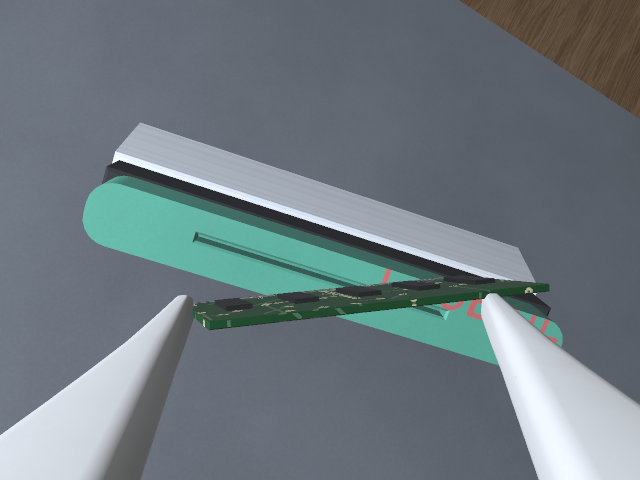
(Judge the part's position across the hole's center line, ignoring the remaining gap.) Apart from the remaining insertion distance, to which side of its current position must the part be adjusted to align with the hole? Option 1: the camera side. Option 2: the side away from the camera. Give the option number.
2

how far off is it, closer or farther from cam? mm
closer, 1.4 mm

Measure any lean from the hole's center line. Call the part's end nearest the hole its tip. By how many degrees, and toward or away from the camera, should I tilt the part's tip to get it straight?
9 degrees, toward the camera.

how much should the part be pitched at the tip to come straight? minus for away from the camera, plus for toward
+9°

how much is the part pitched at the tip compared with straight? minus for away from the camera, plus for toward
-9°

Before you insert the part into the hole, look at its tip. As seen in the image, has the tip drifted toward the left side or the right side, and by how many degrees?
The left side, 18 degrees

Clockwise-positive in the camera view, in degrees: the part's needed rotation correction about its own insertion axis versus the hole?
20°

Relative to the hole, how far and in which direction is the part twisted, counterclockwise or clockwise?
It's twisted 20° counterclockwise.

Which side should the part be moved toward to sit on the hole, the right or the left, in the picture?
left
